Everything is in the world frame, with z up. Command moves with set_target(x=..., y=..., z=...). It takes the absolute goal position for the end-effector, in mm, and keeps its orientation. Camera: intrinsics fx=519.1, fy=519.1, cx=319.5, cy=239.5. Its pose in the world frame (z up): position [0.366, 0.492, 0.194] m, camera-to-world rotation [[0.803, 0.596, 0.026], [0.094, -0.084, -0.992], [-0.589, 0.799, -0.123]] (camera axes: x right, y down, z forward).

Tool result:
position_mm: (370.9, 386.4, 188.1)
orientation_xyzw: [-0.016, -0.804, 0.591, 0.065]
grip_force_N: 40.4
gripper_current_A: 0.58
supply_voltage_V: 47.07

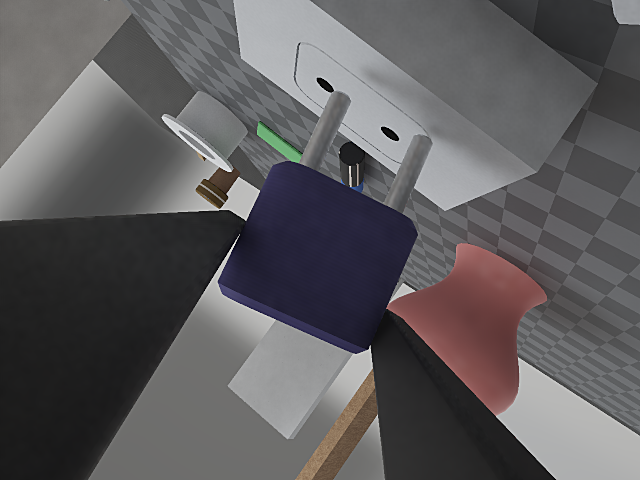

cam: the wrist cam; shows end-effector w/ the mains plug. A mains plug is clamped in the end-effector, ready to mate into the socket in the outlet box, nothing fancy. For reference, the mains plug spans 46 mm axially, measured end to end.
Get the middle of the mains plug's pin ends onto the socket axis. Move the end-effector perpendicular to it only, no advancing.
set_target(x=364.7, y=370.4, z=188.1)
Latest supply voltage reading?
47.07 V
